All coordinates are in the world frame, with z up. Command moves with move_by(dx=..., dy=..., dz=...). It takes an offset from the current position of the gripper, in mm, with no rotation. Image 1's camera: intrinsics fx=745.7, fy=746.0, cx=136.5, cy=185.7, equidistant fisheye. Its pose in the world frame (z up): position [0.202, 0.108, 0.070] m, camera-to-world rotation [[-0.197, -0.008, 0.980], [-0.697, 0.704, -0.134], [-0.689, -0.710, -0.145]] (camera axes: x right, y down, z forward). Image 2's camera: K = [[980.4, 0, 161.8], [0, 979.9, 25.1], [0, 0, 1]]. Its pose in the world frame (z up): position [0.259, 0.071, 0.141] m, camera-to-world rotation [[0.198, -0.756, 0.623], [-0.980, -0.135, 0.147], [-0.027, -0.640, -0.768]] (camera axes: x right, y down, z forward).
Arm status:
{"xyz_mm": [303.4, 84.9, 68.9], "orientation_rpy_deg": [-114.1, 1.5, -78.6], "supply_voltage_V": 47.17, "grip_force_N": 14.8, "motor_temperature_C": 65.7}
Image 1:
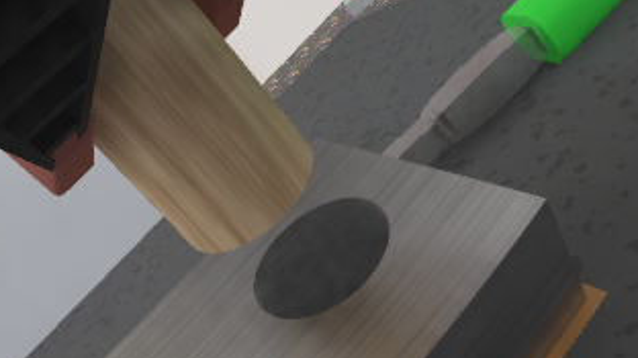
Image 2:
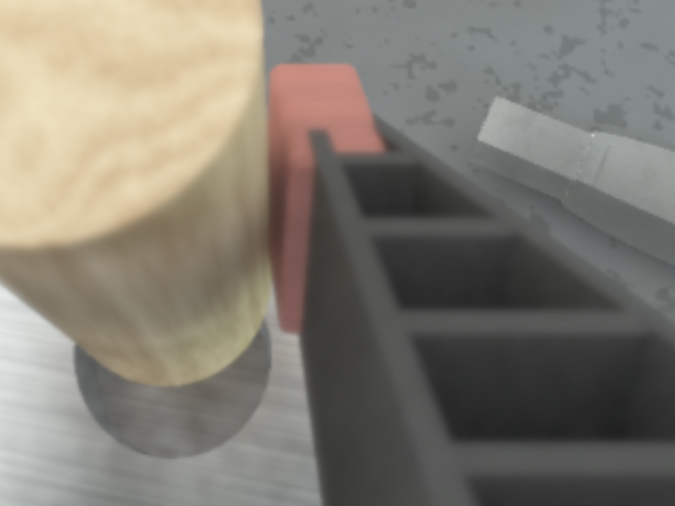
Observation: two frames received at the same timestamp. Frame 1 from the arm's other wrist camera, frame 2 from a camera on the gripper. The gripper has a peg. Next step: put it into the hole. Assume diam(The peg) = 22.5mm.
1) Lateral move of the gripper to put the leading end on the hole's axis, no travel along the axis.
move_by(dx=-6.0, dy=-0.9, dz=-1.7)
